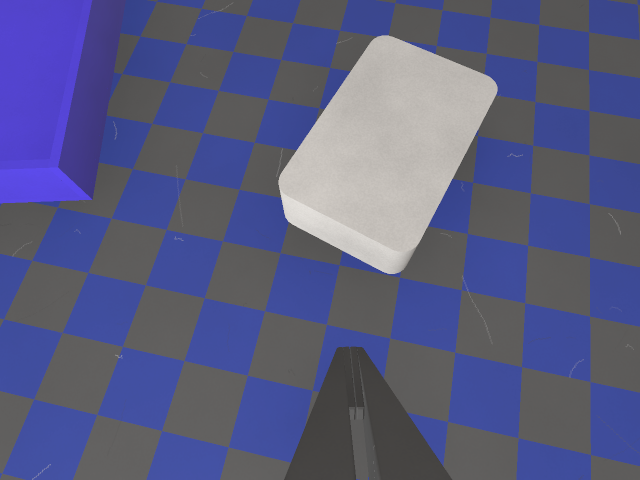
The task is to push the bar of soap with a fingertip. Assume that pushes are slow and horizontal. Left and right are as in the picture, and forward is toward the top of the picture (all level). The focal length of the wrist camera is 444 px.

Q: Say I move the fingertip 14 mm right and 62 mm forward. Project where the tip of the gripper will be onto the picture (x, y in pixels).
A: (377, 204)

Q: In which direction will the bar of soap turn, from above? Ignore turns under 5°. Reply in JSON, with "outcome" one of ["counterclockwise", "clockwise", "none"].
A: {"outcome": "none"}

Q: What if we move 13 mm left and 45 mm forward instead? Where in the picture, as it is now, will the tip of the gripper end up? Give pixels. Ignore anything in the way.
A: (315, 241)

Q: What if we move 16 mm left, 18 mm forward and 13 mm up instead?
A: (306, 296)

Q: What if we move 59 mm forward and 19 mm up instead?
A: (348, 187)

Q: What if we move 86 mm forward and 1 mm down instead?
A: (344, 157)

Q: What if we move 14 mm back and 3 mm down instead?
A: (350, 391)

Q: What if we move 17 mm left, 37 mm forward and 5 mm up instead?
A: (306, 254)
